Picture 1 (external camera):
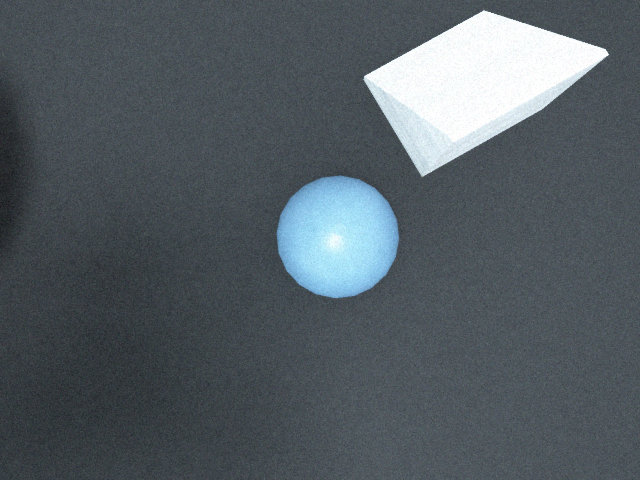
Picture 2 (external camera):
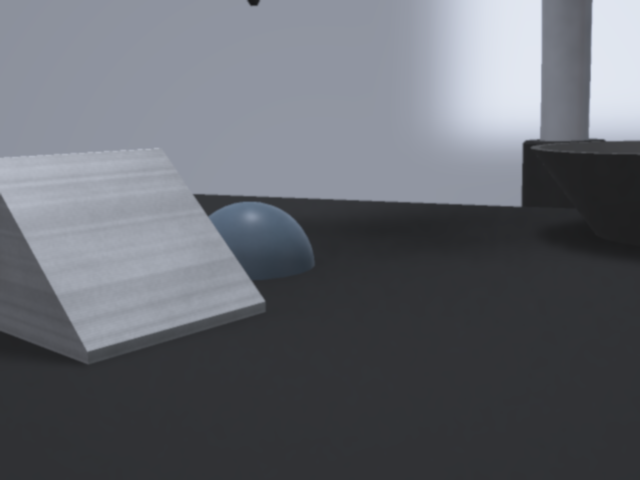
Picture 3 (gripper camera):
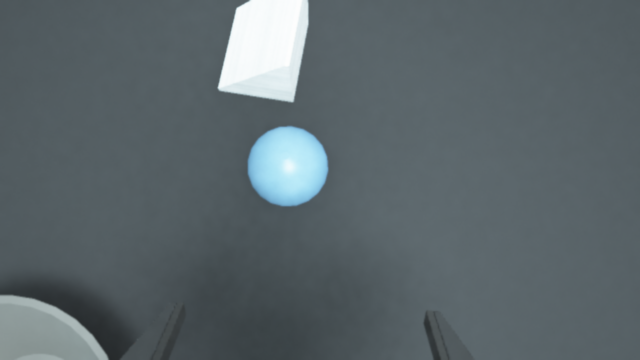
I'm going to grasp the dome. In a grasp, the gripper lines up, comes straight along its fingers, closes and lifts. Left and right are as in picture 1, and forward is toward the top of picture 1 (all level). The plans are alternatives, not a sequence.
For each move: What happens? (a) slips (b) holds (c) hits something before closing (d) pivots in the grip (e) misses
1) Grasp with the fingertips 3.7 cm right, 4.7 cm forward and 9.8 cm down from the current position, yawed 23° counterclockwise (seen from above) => a
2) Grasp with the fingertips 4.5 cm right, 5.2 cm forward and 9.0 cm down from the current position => a
